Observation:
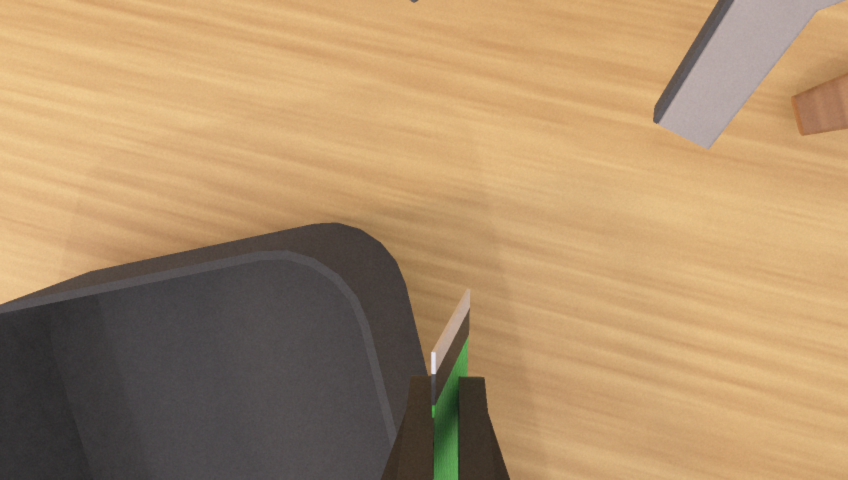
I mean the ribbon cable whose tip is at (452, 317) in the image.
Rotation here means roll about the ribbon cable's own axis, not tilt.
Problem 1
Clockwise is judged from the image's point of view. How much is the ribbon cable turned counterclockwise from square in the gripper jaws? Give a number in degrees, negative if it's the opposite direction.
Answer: -13
